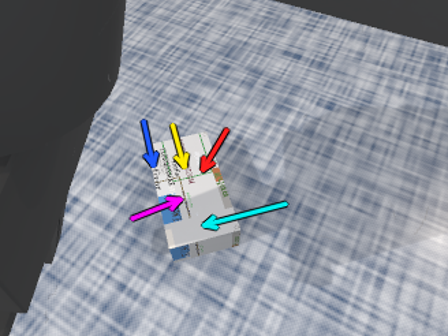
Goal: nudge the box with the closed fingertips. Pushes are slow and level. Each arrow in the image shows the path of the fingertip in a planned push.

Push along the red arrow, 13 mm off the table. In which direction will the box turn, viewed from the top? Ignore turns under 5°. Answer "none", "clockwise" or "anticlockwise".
anticlockwise
